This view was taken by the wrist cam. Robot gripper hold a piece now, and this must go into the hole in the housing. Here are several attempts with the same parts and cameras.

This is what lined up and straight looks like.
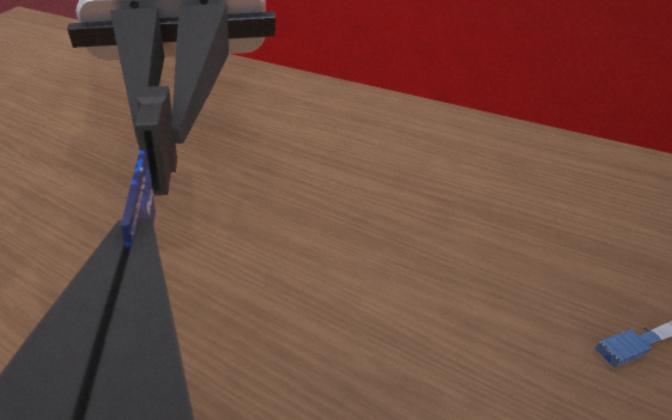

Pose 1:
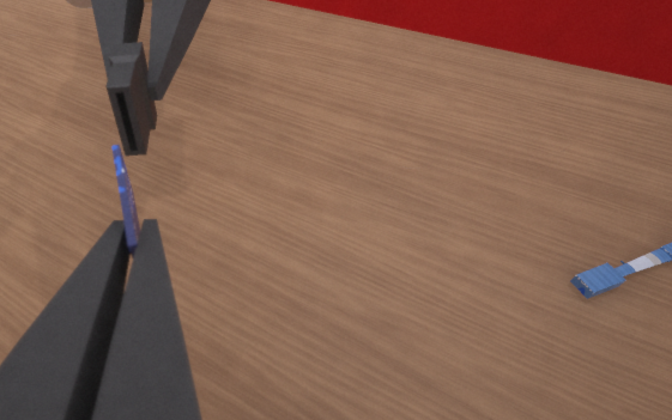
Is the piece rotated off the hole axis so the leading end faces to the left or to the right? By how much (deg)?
Left, 17°
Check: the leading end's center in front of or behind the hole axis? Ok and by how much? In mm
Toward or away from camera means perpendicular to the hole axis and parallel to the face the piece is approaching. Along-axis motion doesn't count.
Behind, 4 mm
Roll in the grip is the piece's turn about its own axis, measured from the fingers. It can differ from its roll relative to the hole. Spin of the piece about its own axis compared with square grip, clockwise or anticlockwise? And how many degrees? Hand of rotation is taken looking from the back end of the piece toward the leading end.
Clockwise, 1°
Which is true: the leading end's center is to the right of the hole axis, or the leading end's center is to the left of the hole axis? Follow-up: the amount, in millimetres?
Right, 2 mm
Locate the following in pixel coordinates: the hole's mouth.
(127, 123)

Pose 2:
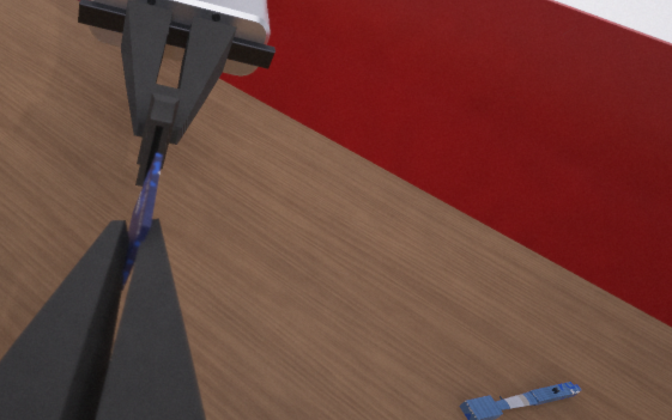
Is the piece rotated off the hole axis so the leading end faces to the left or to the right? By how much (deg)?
0°
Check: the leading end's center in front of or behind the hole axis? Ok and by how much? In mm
In front, 2 mm
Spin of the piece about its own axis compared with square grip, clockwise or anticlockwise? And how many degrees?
Clockwise, 25°
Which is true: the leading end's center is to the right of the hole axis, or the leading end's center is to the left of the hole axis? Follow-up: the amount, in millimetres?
0 mm
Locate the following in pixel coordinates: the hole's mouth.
(152, 155)

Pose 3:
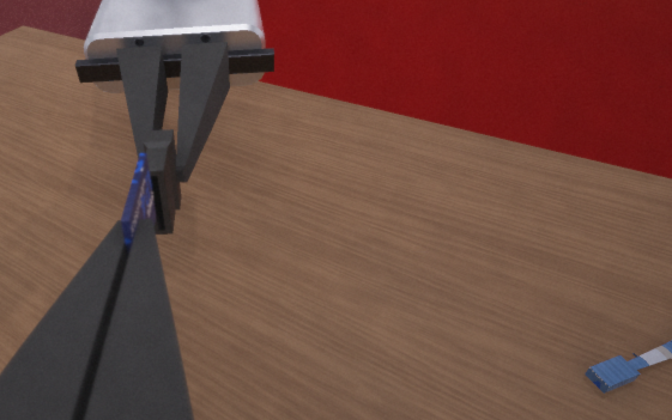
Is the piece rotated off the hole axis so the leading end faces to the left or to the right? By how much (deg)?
Right, 1°
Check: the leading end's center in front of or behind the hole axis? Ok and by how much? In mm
In front, 16 mm
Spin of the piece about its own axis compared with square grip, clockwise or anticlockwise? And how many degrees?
0°
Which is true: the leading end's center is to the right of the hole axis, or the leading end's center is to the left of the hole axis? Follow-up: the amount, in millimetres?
Left, 4 mm
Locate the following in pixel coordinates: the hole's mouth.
(158, 204)

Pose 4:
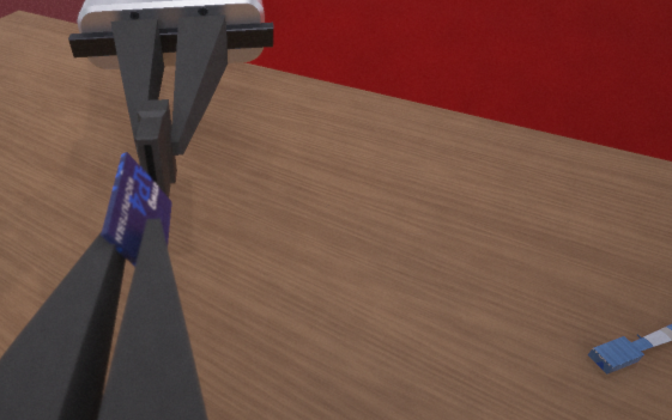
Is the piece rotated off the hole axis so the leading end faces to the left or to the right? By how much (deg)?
Left, 1°
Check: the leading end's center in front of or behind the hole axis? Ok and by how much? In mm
In front, 7 mm
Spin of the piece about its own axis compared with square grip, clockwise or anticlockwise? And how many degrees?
Anticlockwise, 28°
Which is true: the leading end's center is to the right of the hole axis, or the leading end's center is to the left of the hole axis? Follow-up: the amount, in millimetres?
Left, 1 mm
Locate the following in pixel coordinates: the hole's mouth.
(152, 174)

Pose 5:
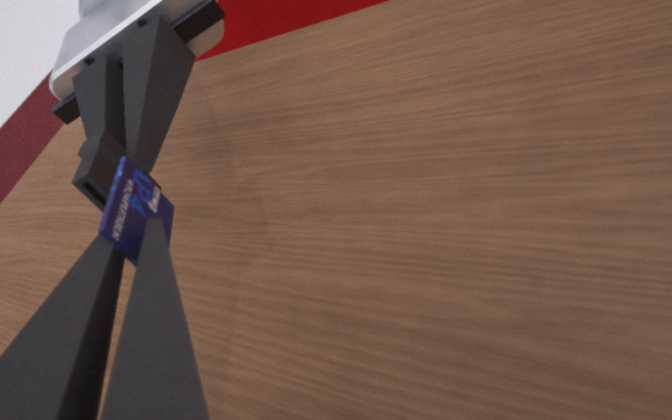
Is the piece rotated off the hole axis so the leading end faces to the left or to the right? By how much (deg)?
0°
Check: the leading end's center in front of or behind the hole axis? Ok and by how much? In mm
In front, 14 mm
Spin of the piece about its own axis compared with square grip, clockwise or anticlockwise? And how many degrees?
Anticlockwise, 31°
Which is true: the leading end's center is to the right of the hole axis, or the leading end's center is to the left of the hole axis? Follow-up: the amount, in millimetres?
Right, 10 mm
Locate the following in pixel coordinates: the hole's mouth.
(110, 207)
